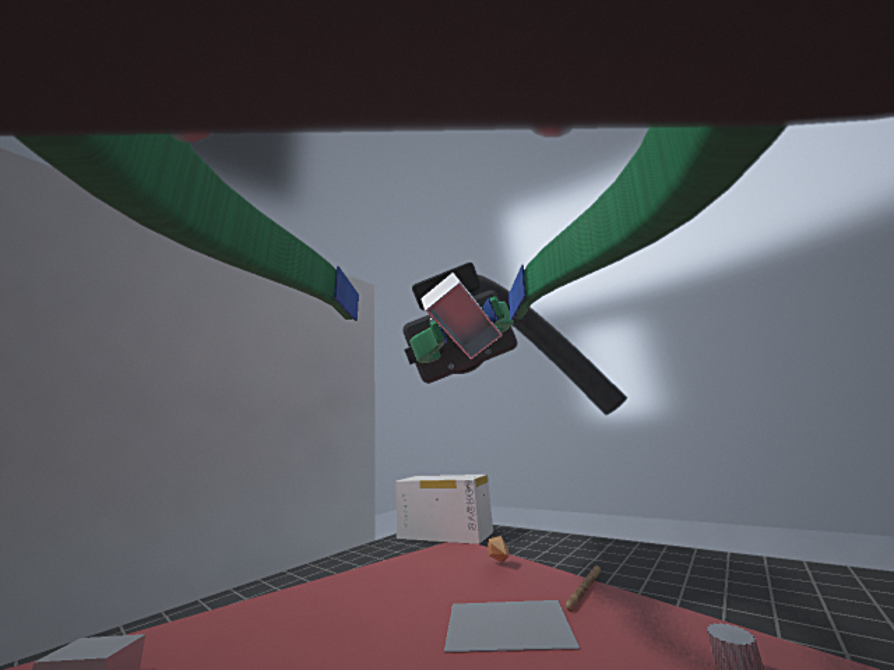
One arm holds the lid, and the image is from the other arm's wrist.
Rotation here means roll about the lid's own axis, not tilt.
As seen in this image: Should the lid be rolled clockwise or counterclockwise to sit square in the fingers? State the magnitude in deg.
19° clockwise
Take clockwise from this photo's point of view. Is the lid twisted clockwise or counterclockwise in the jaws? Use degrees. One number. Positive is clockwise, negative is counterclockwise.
-19
